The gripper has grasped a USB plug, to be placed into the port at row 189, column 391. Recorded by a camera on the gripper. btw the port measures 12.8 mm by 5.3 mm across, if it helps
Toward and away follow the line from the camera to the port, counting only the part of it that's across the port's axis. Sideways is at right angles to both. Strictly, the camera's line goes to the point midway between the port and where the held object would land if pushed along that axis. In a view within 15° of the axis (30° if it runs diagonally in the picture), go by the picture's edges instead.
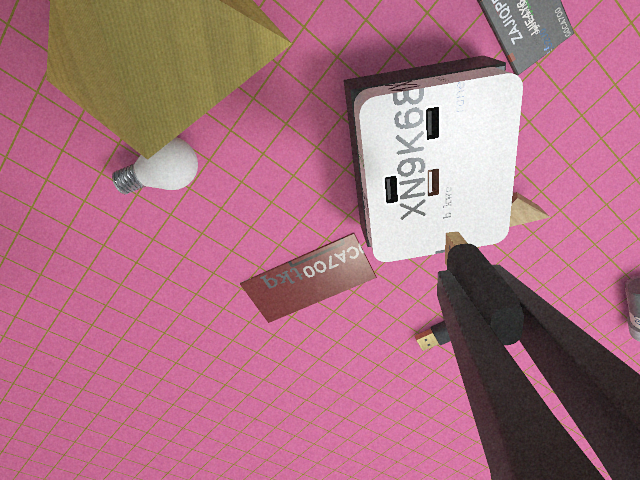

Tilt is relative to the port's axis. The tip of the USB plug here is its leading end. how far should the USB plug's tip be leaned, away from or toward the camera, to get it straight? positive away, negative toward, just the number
-9°
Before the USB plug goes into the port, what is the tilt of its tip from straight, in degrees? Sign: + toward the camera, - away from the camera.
-9°
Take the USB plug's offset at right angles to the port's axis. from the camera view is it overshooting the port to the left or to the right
to the right
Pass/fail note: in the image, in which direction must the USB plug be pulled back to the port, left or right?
Left
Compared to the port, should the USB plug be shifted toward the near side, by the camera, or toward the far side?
Toward the near side, 8.2 mm.
